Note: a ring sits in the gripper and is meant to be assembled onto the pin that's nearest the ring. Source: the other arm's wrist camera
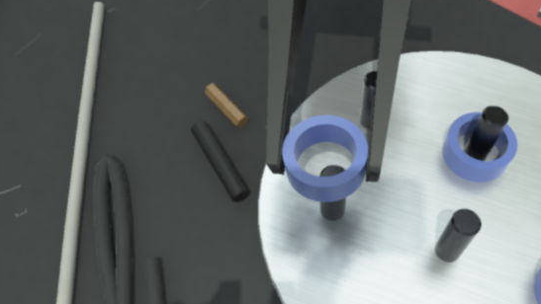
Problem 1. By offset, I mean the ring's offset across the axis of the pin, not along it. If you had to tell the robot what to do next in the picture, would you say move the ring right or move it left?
I'd say move it right.
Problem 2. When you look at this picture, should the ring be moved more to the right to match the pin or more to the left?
right
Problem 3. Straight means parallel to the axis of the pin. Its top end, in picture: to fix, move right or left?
right
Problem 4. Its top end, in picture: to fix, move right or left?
right
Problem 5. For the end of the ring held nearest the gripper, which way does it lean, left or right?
left
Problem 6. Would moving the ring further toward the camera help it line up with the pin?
Yes
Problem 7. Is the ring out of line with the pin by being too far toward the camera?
No
